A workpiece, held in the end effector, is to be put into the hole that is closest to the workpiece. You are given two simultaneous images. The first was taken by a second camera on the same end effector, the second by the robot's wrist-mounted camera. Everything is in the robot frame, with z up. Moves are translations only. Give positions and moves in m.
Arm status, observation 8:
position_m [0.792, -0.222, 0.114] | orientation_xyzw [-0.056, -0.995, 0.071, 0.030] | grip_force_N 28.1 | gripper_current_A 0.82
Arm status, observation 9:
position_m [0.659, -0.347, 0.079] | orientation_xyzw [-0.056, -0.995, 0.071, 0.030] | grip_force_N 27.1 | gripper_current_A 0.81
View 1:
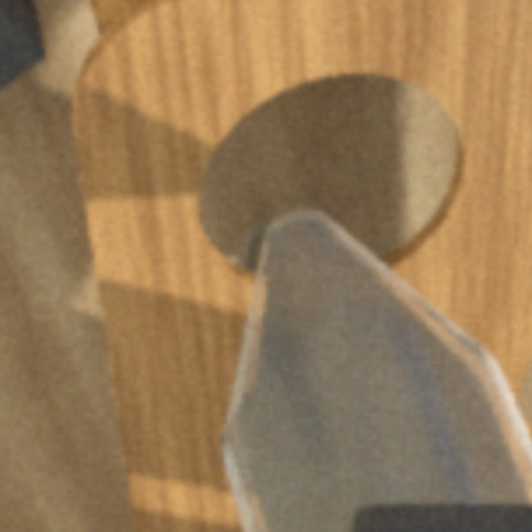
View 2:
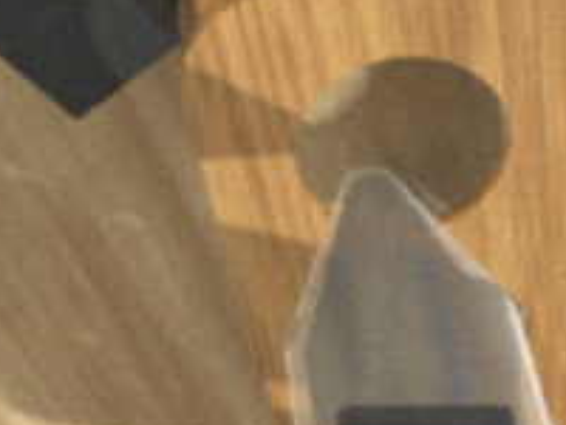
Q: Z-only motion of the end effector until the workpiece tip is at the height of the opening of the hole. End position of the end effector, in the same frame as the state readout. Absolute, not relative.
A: [0.659, -0.347, 0.074]
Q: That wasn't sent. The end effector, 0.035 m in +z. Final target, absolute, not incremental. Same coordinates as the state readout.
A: [0.659, -0.347, 0.114]
